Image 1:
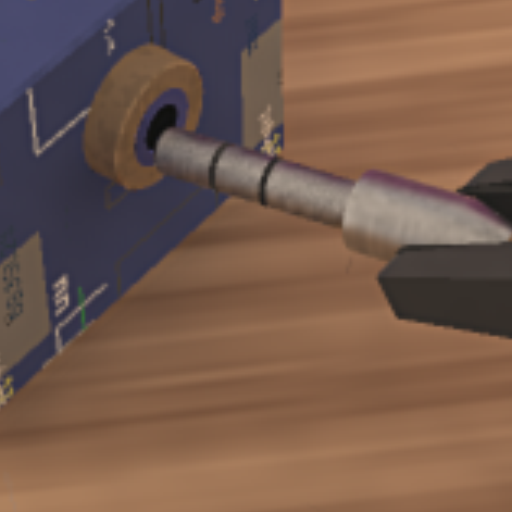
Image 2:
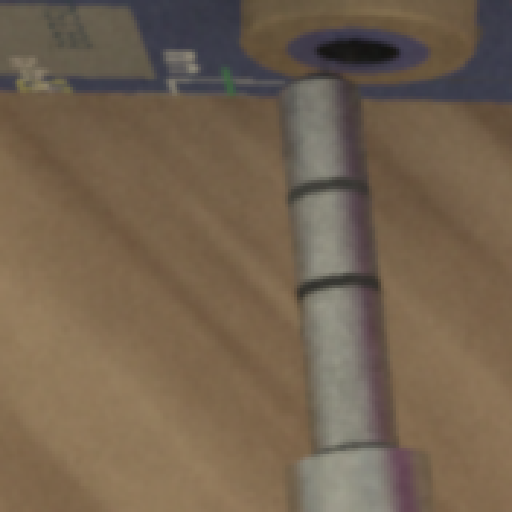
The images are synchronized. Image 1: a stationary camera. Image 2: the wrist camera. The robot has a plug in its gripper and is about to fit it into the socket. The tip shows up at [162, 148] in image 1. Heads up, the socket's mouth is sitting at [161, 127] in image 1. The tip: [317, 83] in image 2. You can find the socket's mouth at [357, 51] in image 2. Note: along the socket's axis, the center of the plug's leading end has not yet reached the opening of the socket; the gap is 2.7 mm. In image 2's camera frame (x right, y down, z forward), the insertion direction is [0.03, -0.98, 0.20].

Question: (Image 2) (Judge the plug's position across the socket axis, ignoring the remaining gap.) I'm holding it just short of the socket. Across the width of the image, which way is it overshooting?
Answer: To the left.
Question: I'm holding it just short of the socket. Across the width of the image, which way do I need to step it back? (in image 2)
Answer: To the right.
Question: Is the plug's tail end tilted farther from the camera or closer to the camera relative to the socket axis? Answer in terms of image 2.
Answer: closer
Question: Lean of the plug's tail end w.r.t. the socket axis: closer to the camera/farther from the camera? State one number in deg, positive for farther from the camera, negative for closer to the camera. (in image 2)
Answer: -6
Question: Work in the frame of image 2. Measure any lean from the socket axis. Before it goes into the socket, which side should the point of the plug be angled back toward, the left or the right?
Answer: It should be angled back toward the right.
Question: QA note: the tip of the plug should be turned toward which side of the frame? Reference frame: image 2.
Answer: Right
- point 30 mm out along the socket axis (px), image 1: [345, 224]
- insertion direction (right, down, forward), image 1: [-0.77, -0.49, 0.41]
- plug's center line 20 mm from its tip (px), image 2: [343, 332]
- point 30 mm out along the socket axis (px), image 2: [346, 438]
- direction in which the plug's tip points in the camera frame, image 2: [-0.10, -0.95, 0.30]
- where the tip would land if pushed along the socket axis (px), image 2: [318, 50]
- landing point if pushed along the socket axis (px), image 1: [146, 139]
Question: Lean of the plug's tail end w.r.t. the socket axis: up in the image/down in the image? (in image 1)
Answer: up
